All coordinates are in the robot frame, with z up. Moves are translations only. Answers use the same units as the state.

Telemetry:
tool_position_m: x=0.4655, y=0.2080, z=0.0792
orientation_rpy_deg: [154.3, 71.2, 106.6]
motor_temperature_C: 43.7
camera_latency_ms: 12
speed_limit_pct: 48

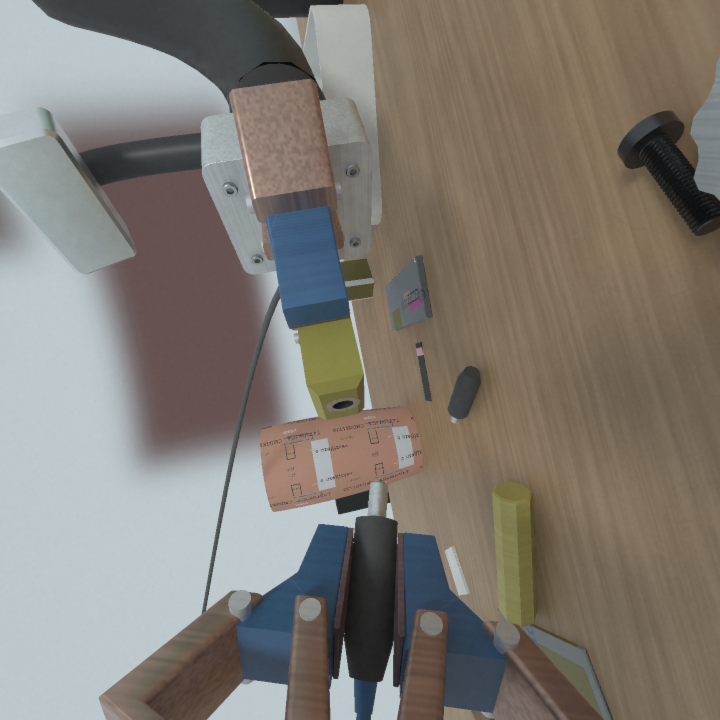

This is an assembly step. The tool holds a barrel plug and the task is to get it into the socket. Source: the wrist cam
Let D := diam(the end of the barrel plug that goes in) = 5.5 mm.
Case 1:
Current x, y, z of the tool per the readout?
x=0.4655, y=0.2080, z=0.0792
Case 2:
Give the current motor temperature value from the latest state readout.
43.7 C
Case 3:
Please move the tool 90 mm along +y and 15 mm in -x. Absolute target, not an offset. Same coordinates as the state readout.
x=0.4505, y=0.2980, z=0.0792
